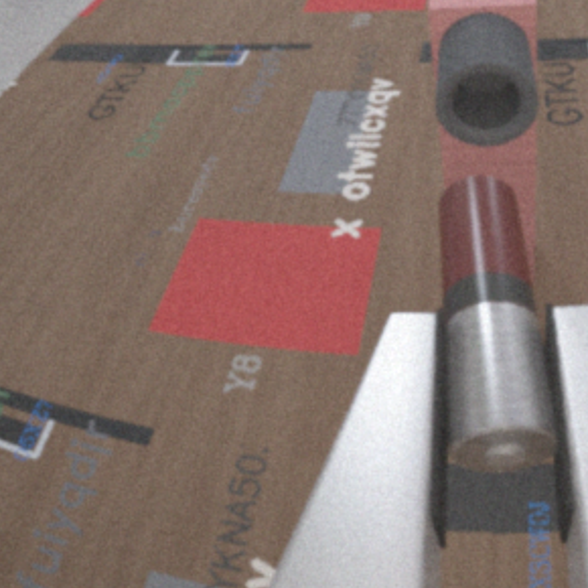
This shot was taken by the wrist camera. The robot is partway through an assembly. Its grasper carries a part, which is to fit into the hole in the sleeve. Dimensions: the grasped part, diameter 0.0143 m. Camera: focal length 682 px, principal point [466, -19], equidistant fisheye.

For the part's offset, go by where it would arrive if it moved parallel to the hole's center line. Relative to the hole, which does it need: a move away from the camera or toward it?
toward
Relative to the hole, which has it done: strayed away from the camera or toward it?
away
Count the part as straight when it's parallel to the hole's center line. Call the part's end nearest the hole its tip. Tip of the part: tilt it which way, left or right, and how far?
3° to the right
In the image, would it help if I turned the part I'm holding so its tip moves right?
Yes
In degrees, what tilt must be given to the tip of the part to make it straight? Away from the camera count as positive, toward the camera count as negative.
-2°
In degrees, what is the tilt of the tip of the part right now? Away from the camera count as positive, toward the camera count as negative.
+2°
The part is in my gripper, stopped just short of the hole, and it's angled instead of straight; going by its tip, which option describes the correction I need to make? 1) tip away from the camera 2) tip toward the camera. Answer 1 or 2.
2
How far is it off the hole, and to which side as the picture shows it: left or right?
2.4 mm to the left
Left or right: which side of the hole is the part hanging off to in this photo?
left
